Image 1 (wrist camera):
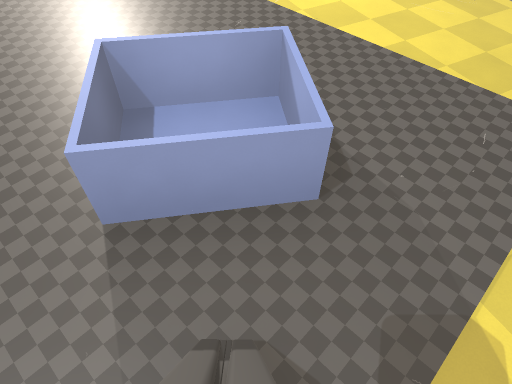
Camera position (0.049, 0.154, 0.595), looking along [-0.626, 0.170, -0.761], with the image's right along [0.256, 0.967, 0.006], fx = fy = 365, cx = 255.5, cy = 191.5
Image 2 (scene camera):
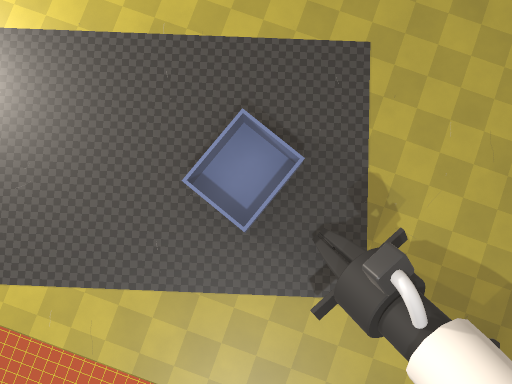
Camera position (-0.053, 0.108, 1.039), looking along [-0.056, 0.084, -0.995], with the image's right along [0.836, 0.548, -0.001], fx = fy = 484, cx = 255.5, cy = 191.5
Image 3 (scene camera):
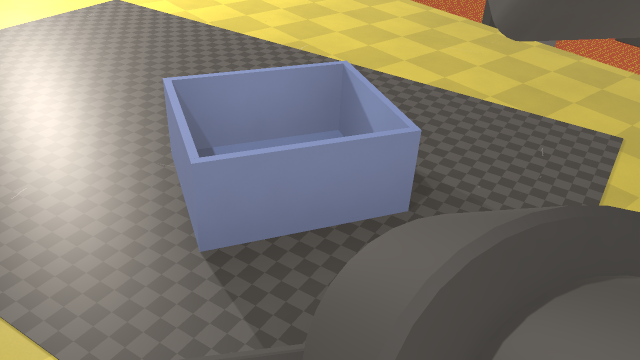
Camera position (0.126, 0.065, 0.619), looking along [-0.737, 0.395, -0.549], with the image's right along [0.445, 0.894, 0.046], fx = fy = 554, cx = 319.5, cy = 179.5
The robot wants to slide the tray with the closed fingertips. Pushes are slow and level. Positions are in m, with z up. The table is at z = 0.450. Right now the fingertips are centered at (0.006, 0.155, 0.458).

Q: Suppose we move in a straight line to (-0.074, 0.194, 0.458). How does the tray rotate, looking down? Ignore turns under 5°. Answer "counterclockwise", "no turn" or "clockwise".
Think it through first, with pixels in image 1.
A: The push goes from (226, 349) to (268, 173).
In image 1, it goes mostly up.
The center of mass is at (204, 125). Projected to the push's height, it's at (206, 139).
The push's line passes right of the center of mass.
Pushing up, right of the center of mass, turns it counterclockwise.
Answer: counterclockwise

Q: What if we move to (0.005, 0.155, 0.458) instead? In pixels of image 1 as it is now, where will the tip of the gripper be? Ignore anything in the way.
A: (226, 346)

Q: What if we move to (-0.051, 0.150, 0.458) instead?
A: (189, 227)

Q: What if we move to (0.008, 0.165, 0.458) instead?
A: (255, 347)

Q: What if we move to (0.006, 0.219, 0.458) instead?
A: (386, 306)

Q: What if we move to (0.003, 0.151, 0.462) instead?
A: (214, 341)
